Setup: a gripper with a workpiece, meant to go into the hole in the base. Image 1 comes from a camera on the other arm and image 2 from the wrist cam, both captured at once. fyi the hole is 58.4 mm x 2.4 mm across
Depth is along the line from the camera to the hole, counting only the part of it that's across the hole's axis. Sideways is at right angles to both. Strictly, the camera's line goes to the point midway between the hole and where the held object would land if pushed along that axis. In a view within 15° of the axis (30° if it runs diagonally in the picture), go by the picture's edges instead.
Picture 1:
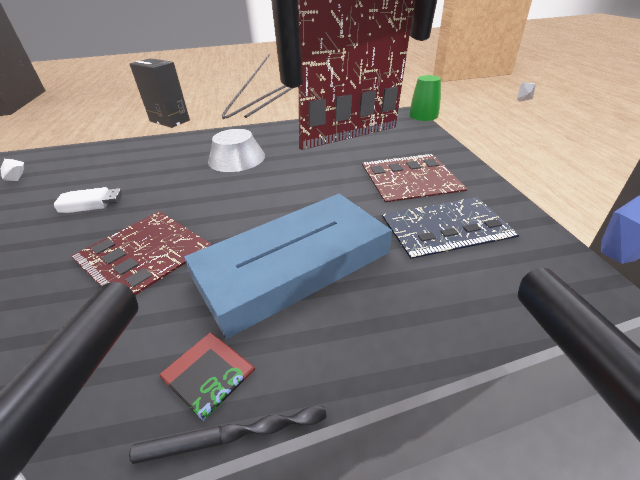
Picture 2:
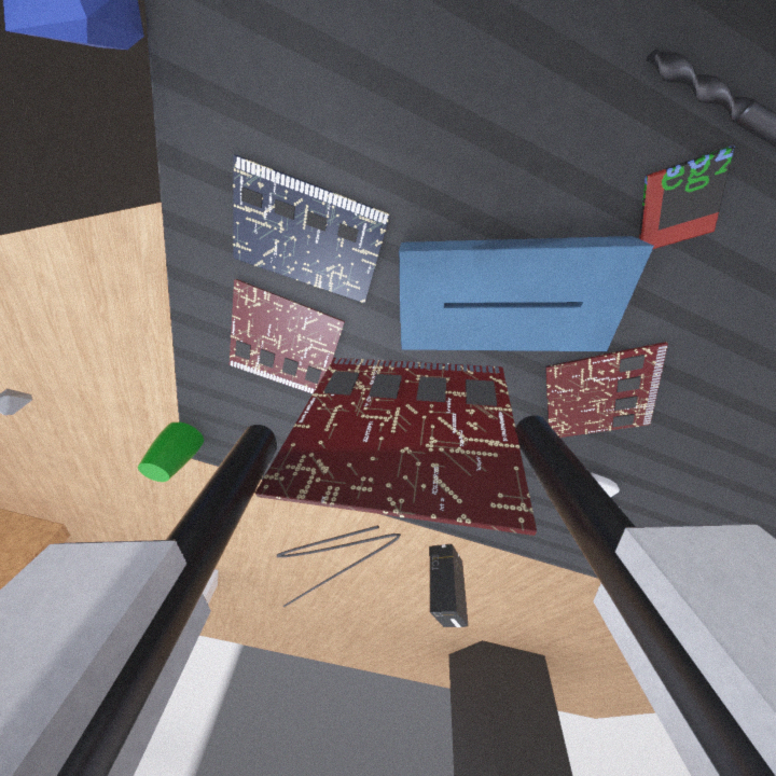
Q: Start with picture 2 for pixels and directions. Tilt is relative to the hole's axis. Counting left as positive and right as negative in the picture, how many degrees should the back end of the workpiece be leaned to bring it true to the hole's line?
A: -4°
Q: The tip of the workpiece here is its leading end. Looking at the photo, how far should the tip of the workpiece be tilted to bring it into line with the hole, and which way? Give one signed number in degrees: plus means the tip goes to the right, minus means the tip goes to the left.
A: -4°
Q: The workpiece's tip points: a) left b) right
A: b
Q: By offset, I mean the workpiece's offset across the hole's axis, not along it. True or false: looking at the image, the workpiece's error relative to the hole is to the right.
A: False
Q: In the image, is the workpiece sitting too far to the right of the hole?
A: No
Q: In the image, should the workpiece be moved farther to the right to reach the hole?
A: Yes
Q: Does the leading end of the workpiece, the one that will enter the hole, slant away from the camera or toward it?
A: away
